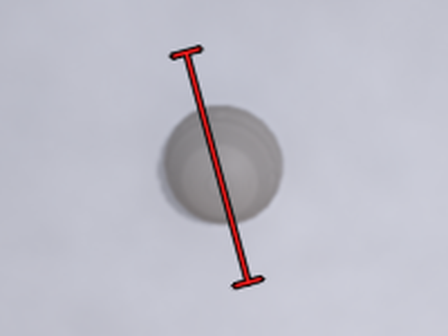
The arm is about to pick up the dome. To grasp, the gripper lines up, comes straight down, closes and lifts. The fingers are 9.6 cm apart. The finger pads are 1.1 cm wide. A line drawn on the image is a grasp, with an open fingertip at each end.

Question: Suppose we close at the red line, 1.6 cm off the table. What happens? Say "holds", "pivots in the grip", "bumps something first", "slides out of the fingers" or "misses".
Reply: slides out of the fingers
